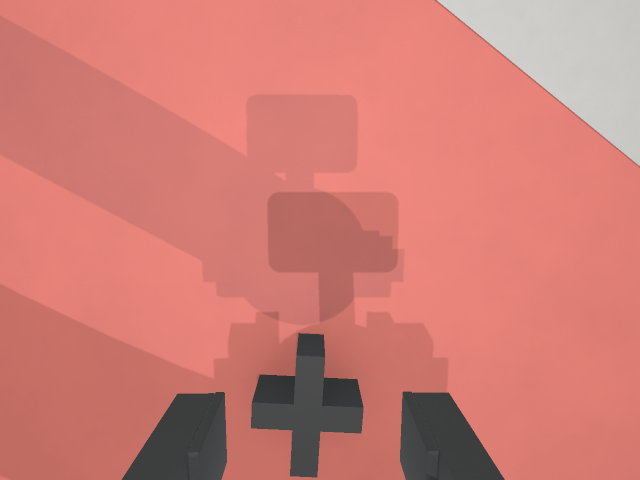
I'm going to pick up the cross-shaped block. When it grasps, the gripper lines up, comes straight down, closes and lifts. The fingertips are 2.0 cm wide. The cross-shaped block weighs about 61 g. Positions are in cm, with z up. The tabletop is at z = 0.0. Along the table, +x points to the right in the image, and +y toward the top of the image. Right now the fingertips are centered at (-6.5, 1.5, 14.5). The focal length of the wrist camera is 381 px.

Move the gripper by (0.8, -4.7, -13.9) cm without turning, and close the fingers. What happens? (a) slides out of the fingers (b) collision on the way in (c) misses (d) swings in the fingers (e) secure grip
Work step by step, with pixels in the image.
Open fingertips: (290, 355) and (362, 355)
Their height above the table: 0.6 cm
Way in: clear.
The fingers overlap it by 2.7 cm from their tips.
Width at the pads: 2.0 cm
Once gripped, the pads press on it head-on.
Weight: about 61 g
Center of mass: (307, 402), 2.6 cm horizontally from the middle of where it's gripped
The pads can hold that.
Answer: e

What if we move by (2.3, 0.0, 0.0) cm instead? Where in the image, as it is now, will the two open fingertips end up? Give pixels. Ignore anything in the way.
(314, 425) and (488, 425)

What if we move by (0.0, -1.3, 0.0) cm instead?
(228, 470) and (399, 469)

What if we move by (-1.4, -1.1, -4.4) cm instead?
(216, 380) and (337, 379)

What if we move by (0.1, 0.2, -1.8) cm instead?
(244, 382) and (392, 381)

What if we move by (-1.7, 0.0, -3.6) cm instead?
(202, 362) and (330, 362)

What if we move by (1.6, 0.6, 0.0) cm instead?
(287, 406) and (462, 405)

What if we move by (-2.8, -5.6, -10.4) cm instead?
(222, 401) and (305, 401)
